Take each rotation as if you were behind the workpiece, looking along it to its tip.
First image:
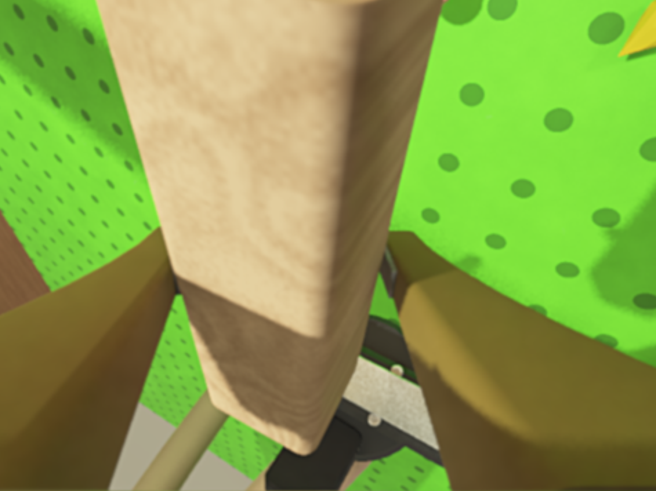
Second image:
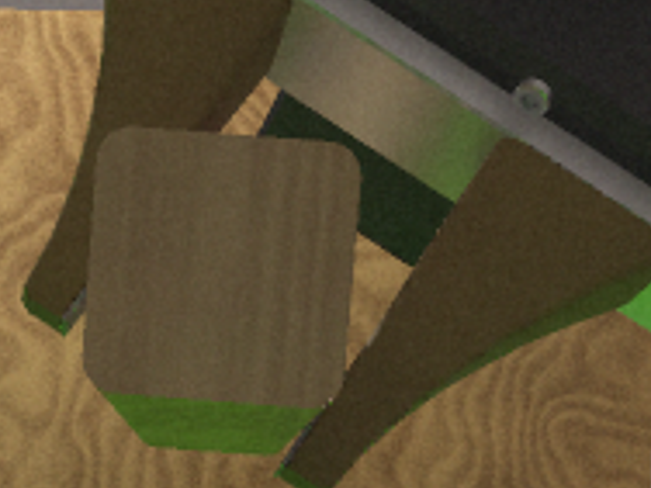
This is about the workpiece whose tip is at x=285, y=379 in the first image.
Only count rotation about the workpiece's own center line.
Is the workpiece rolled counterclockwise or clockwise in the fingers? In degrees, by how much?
clockwise, 29°
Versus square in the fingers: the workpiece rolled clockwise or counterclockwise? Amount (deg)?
clockwise, 29°
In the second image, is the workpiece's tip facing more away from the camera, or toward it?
toward
